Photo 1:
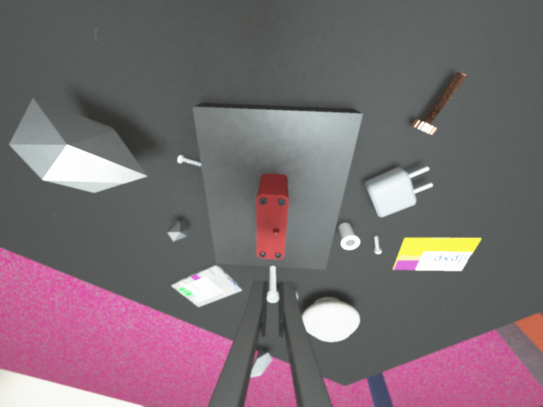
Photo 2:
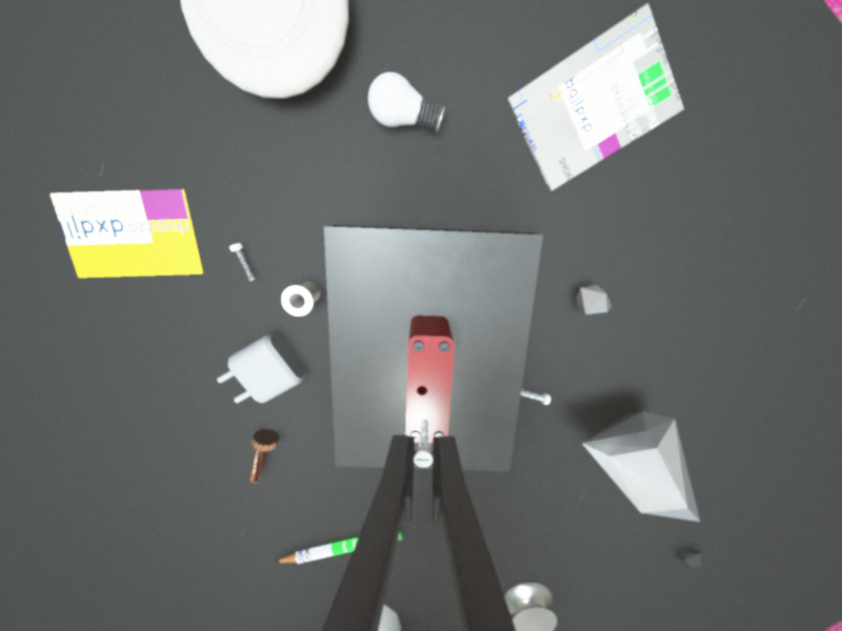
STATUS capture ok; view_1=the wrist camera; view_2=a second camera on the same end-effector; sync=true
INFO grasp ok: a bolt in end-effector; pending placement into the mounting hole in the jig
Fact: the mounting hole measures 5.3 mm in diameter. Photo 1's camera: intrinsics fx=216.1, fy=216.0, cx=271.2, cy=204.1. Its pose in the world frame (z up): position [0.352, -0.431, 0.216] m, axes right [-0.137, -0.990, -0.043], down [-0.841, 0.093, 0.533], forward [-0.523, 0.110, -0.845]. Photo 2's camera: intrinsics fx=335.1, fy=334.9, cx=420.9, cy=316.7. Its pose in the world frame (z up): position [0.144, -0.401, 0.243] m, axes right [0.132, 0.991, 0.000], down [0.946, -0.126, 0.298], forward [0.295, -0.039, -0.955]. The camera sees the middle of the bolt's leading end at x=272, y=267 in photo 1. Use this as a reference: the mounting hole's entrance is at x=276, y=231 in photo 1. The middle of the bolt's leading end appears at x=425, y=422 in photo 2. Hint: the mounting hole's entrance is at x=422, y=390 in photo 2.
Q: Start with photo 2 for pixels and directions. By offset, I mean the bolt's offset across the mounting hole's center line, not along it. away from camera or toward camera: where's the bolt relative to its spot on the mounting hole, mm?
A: toward camera, 4.1 mm
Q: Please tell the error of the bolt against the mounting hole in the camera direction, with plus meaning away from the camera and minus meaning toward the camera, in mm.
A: -4.1 mm
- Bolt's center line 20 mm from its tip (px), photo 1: x=272, y=292
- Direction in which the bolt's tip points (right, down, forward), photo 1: [0.00, -0.53, 0.85]
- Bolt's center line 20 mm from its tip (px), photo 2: x=423, y=451
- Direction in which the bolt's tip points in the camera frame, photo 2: [0.04, -0.30, 0.95]
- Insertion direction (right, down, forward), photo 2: [0.00, -0.30, 0.95]
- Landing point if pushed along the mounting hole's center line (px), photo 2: x=424, y=384
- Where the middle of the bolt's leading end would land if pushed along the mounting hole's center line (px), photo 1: x=274, y=234
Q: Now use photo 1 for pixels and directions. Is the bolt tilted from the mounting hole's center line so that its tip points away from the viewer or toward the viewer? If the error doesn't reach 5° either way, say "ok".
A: ok
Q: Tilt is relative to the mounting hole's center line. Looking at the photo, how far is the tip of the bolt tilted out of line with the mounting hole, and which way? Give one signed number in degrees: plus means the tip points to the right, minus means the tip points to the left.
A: -2°
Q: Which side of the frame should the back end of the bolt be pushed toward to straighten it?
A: Left
